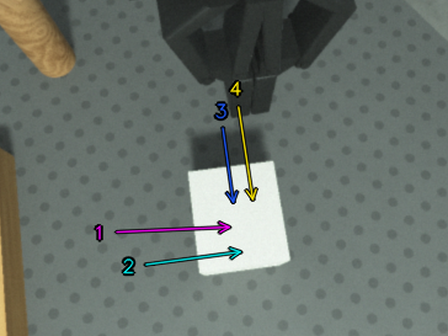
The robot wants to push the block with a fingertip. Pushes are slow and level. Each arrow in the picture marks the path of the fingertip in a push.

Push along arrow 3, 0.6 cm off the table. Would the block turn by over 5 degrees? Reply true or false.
false
